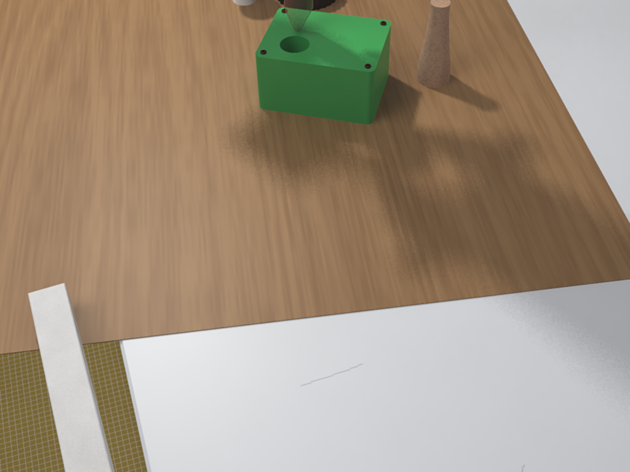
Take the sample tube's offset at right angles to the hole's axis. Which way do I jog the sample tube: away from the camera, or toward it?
toward

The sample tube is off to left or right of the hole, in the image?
Right

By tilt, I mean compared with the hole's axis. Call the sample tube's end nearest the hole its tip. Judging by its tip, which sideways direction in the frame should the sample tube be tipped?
Right
